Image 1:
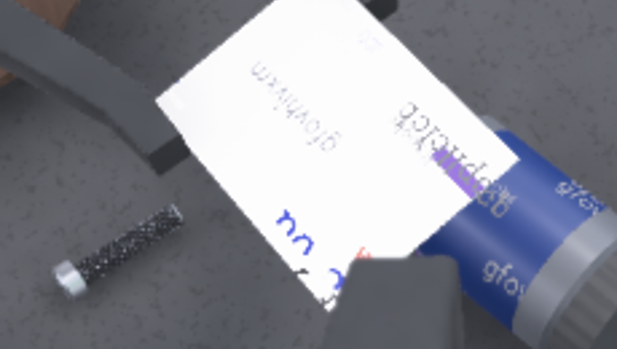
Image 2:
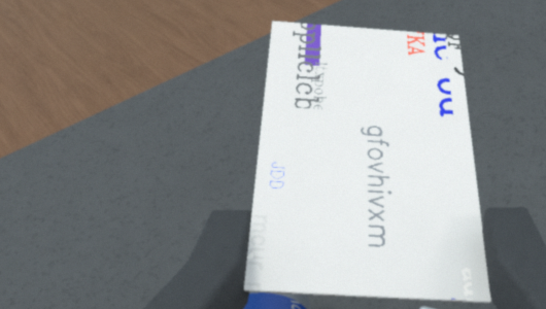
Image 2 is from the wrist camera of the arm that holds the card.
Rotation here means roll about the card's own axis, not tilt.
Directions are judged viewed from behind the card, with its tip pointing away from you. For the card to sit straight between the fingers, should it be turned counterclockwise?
Yes
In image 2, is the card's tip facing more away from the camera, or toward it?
Away
